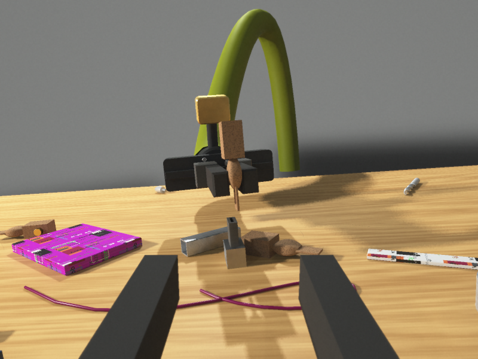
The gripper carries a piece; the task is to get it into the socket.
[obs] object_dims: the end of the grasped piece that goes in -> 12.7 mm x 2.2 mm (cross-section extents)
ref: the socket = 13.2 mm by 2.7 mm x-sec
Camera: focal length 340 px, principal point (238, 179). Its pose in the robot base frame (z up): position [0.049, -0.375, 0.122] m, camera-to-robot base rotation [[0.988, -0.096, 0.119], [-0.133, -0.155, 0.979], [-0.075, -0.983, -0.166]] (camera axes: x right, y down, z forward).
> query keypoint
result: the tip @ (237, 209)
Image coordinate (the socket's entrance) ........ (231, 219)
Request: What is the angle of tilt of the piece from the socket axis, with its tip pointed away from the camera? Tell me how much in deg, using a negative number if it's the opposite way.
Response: -2
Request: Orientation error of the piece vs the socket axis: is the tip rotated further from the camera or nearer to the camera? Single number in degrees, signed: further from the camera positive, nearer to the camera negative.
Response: -2
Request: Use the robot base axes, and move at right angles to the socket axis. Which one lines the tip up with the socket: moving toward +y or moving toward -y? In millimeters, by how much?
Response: Hard to tell from this view: somewhere between 6 mm +y and 19 mm +y. I'd look again from closer, or from another side.
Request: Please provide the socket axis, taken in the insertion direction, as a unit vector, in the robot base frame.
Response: [0.00, 0.00, -1.00]
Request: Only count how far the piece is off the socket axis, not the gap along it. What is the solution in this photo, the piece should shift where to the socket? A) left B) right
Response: A
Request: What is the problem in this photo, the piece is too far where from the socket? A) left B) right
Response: B
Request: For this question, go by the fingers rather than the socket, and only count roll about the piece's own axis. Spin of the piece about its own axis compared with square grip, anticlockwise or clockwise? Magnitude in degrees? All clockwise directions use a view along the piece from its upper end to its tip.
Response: Hard to tell from this view: somewhere between 10 deg clockwise and 21 deg anticlockwise. A closer look or another angle would help.
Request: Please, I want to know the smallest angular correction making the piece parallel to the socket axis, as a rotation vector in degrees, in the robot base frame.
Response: [2, 0, 0]
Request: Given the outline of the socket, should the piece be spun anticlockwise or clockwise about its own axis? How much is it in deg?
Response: Unclear from this view: probably between 16 deg clockwise and 15 deg anticlockwise. A closer look or another angle would help.
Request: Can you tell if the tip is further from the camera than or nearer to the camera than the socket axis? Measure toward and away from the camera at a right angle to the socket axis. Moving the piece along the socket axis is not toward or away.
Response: Nearer
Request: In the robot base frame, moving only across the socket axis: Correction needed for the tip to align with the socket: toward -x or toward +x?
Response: -x
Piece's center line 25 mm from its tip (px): (234, 179)
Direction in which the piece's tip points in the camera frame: [0.08, 0.99, 0.12]
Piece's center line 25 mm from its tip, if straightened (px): (235, 180)
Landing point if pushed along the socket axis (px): (238, 223)
